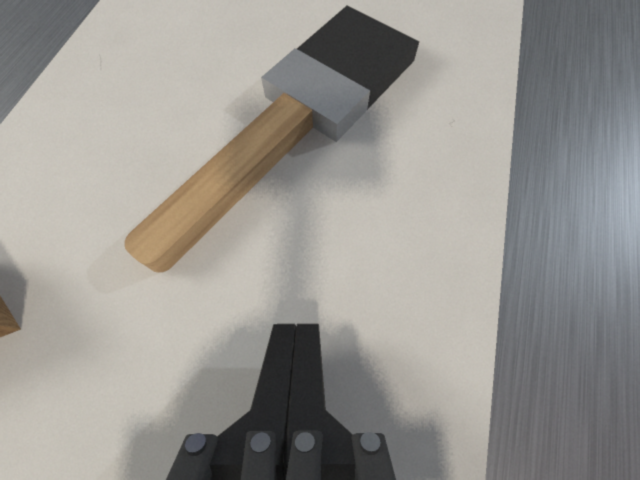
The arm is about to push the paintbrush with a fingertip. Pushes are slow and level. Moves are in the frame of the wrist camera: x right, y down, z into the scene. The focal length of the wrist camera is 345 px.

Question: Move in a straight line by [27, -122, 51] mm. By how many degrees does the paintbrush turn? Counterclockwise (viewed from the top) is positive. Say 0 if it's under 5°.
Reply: 18

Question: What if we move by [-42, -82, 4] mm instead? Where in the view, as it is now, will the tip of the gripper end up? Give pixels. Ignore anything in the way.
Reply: [186, 124]
